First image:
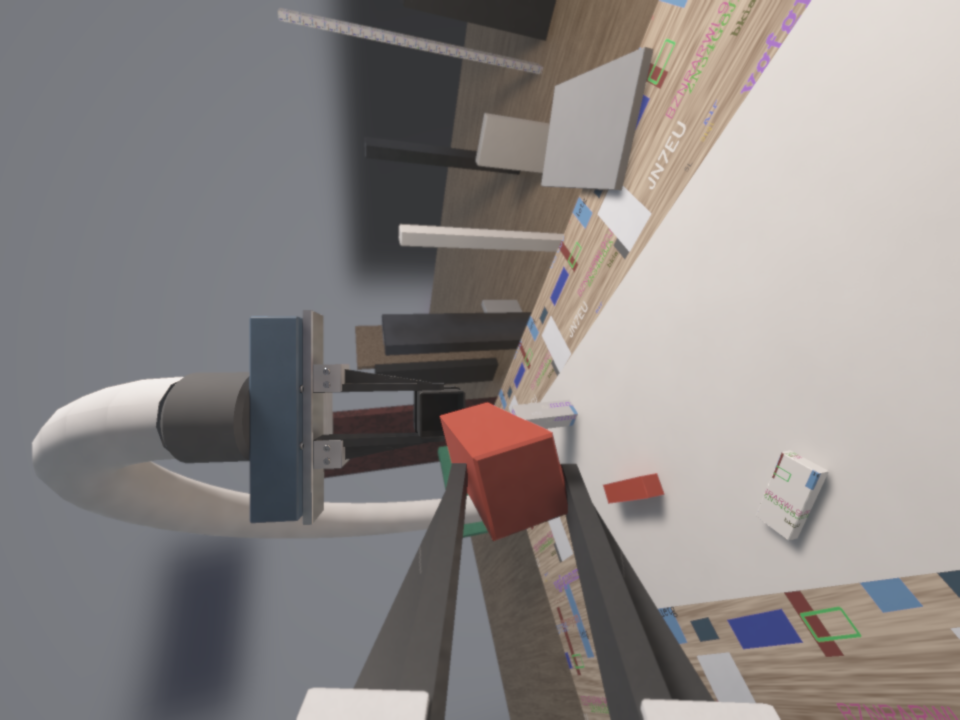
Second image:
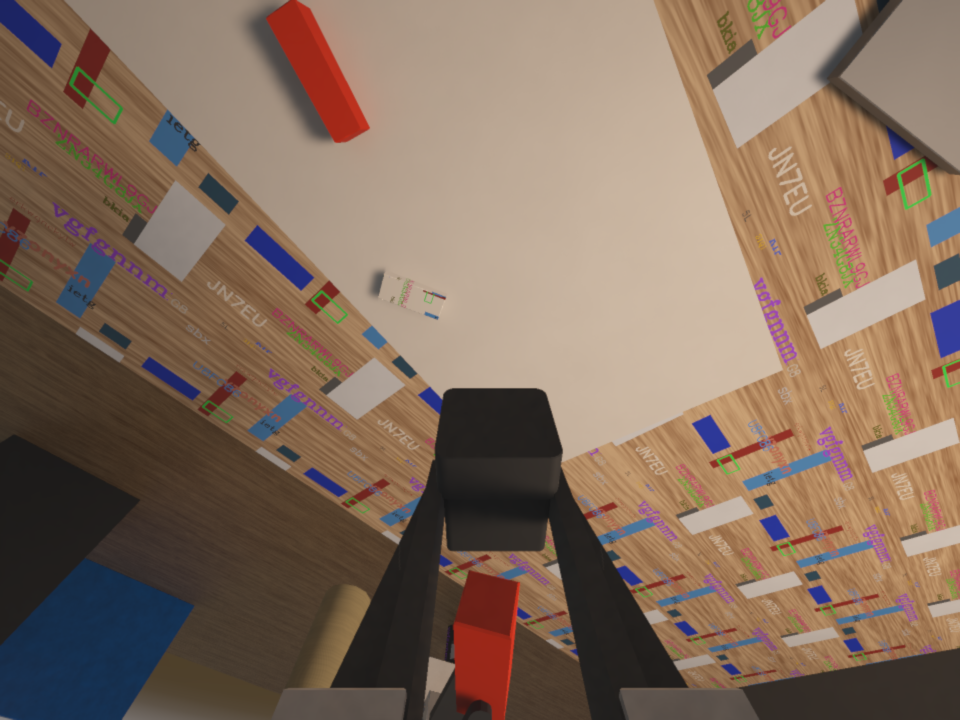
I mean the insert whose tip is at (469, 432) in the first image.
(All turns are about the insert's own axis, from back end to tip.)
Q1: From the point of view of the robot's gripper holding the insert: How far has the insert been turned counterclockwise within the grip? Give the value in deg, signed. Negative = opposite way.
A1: 14

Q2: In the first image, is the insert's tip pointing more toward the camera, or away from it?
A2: Away

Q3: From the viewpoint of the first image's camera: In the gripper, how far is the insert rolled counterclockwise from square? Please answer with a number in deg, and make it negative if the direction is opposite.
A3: 14
